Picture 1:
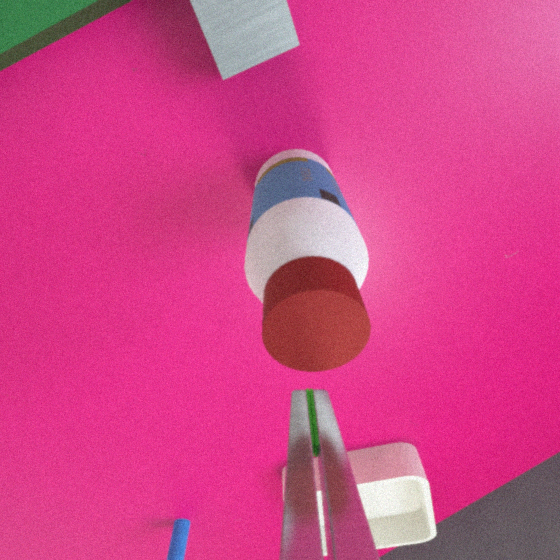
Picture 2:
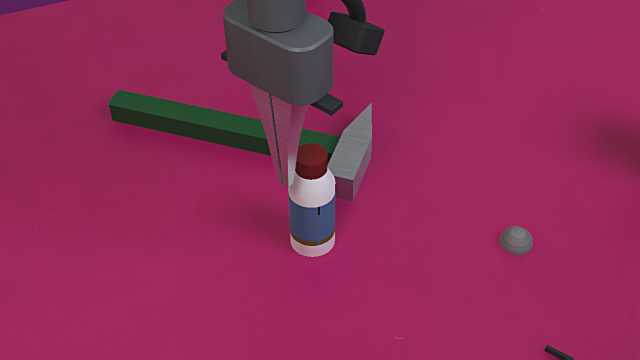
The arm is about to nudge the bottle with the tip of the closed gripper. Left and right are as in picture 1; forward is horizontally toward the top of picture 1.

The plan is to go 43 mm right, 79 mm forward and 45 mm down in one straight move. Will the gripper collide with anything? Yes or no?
Yes
